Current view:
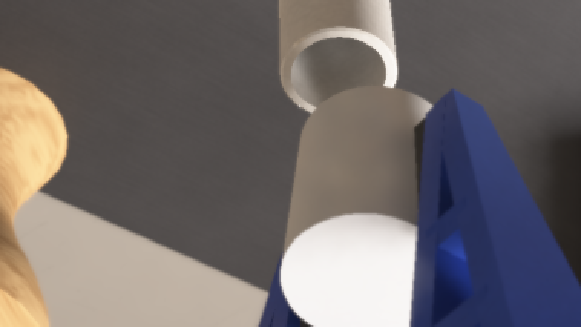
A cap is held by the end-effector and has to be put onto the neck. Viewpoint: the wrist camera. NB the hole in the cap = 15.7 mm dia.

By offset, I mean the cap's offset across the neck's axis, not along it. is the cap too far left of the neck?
no
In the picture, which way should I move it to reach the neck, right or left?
left
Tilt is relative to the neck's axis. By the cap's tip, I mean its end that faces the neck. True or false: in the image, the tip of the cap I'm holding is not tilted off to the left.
True
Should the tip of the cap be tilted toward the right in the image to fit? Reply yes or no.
no
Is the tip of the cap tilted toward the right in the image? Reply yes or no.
yes
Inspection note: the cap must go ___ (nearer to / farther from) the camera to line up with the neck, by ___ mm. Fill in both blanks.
Nearer to, 2 mm
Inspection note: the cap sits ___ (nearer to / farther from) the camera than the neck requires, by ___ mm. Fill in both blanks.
Farther from, 2 mm
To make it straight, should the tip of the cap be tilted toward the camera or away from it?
The tip should be tilted 6° toward the camera.
